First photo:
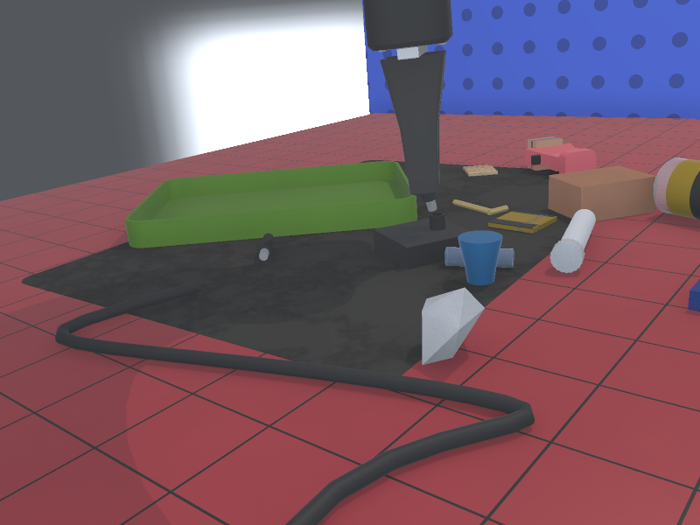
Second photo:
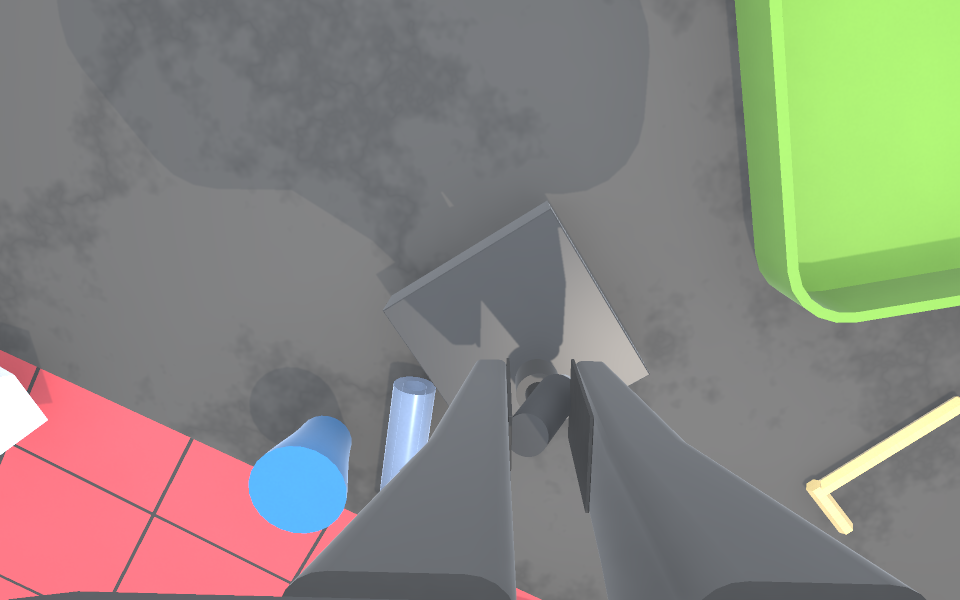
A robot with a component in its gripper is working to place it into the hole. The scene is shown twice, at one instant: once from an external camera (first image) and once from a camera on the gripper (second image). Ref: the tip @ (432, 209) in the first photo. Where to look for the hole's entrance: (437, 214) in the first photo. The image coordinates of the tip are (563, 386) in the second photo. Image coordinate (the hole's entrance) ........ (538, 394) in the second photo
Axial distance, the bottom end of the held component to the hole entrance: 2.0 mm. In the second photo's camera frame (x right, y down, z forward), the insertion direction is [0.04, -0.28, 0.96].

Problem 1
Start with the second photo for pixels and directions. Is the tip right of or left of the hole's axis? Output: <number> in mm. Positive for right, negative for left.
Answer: 6.0

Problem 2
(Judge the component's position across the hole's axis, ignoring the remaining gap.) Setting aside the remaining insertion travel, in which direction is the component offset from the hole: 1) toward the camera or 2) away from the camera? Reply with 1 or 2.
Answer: 1

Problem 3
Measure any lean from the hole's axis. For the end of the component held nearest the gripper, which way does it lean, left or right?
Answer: left

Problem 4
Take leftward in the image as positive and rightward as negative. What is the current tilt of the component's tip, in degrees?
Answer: -12°

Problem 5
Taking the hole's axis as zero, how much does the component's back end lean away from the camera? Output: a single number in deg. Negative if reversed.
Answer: -13

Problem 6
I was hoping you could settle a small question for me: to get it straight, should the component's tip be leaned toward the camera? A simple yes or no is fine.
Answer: Yes
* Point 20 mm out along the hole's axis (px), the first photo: (436, 184)
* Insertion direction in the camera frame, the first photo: [0.08, 0.94, 0.33]
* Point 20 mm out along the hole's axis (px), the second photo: (543, 433)
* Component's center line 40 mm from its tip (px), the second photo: (527, 433)
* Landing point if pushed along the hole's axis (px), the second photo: (562, 383)
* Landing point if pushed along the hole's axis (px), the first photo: (432, 212)

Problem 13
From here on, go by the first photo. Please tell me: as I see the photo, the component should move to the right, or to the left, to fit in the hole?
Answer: To the right
